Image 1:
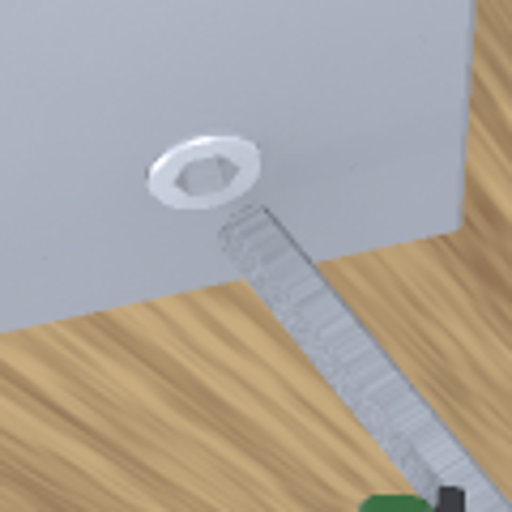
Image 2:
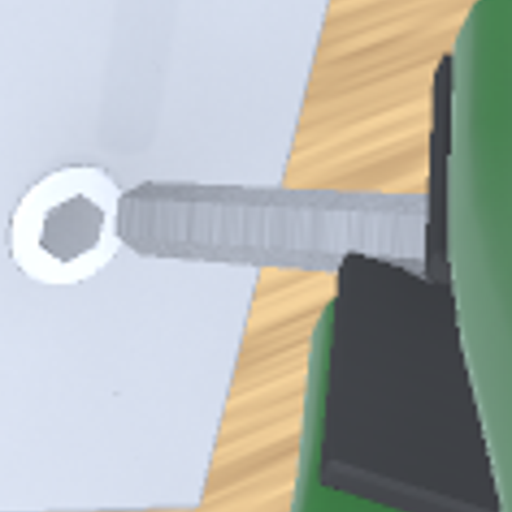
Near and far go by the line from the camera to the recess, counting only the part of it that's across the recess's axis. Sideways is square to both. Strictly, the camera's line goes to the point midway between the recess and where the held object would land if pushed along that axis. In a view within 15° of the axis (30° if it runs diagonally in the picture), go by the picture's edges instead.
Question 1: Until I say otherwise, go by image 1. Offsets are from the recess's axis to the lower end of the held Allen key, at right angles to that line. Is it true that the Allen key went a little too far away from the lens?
Yes
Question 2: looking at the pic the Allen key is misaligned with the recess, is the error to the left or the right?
to the right
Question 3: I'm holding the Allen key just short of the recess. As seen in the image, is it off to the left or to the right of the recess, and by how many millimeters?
To the right, 2.1 mm
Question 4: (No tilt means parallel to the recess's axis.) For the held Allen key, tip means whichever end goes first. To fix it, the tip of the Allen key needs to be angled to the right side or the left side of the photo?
It needs to be angled to the right side.
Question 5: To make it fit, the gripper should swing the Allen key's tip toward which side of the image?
Right
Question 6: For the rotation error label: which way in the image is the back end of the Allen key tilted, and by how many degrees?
Right, 21°
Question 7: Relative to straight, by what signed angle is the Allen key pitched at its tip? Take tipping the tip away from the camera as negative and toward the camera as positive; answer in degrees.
+5°
